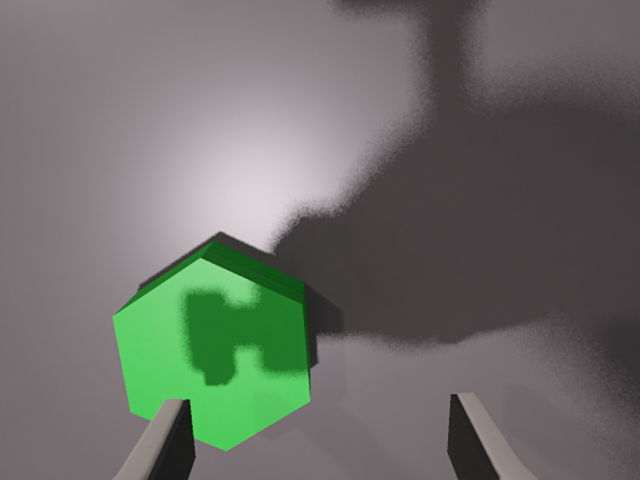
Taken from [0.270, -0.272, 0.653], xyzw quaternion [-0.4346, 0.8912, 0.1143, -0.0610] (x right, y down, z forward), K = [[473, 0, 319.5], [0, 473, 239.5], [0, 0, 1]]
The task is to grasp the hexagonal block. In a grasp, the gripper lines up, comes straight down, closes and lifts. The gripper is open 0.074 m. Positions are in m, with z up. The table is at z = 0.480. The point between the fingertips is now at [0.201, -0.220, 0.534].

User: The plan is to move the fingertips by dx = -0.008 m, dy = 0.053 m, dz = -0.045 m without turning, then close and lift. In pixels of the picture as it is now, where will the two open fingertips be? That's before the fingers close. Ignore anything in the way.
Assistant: [136, 440] and [319, 436]

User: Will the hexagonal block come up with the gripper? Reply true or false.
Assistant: false
